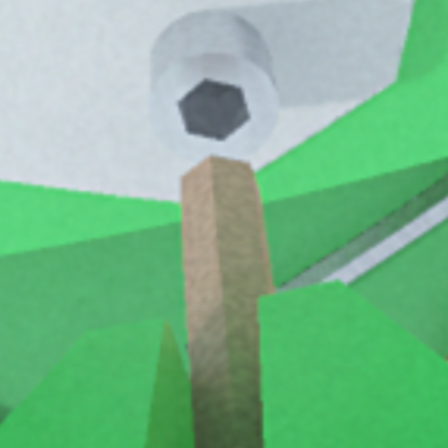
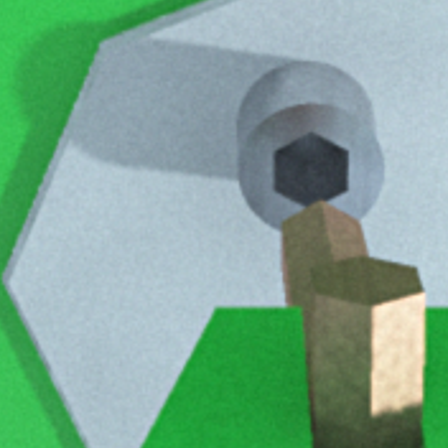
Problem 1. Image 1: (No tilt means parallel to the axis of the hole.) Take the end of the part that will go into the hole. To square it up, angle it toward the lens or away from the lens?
Away from the lens
